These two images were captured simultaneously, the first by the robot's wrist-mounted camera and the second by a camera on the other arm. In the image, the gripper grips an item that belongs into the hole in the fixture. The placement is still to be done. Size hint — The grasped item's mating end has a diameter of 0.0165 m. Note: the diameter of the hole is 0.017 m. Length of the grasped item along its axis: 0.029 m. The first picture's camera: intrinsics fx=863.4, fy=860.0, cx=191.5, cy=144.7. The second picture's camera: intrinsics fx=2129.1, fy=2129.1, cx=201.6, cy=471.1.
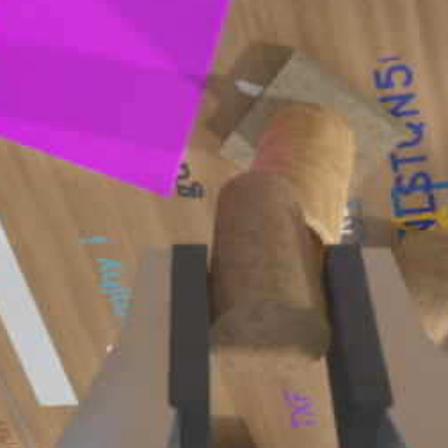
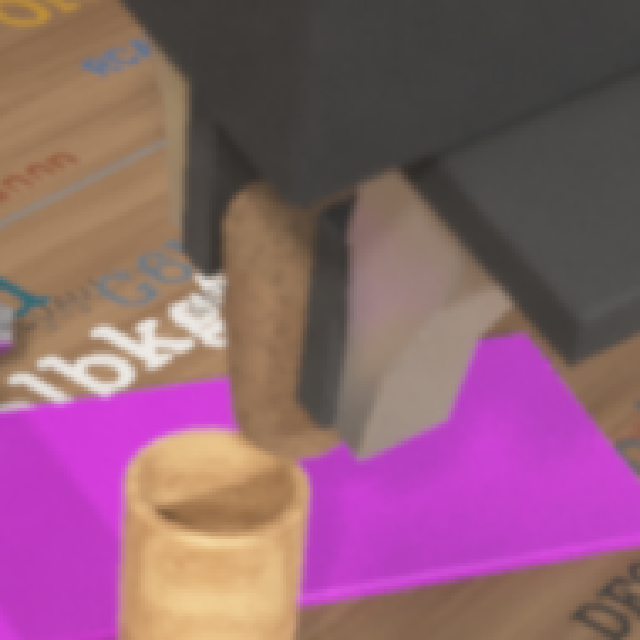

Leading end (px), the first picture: [257, 201]
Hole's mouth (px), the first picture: [279, 253]
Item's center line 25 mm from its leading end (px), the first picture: [267, 319]
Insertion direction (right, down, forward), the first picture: [0.24, -0.48, 0.84]
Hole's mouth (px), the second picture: [216, 481]
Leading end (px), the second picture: [292, 409]
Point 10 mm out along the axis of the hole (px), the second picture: [222, 405]
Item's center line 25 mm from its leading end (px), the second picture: [310, 258]
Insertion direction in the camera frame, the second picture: [-0.05, 0.79, 0.61]
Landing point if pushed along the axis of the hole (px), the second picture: [290, 430]
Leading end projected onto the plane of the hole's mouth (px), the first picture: [260, 192]
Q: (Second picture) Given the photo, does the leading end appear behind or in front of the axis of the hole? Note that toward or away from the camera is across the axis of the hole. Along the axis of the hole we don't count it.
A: Behind
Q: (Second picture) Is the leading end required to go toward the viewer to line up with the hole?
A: Yes
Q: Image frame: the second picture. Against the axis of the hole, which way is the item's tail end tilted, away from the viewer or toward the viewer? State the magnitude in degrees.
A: Toward, 16.9°
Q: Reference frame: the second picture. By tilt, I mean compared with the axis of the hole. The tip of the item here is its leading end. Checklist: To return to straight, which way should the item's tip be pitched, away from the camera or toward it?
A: The tip should be pitched 16.9° toward the camera.
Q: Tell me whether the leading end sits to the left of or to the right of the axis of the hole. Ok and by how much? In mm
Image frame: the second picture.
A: Right, 7.5 mm
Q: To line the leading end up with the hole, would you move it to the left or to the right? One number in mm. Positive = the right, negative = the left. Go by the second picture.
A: -7.5
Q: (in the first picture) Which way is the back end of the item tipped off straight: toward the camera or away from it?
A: The back end is tipped away from the camera.
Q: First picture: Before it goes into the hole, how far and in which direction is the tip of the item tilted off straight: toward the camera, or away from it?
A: 7.2° toward the camera
